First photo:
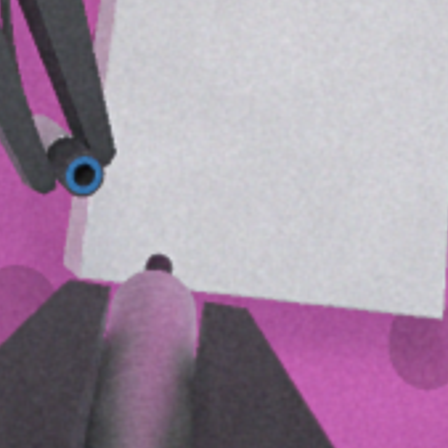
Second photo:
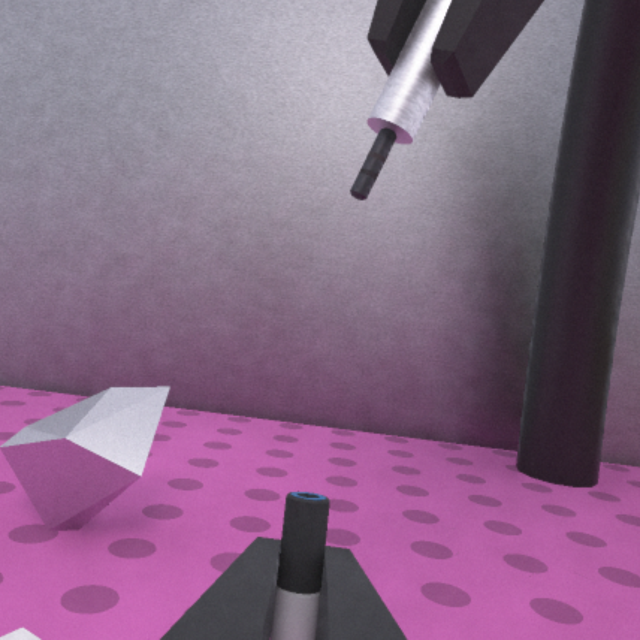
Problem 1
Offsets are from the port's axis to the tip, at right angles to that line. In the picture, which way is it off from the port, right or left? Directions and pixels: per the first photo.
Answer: left

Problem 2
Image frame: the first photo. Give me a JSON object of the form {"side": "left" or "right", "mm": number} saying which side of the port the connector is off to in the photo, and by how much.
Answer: {"side": "left", "mm": 3}

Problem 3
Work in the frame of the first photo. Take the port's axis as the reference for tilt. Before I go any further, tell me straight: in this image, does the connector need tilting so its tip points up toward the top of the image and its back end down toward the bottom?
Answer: No

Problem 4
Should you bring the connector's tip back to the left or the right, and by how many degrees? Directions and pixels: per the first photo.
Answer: The left, 20°

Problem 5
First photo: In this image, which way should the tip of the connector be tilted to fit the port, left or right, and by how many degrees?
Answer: Left, 20 degrees
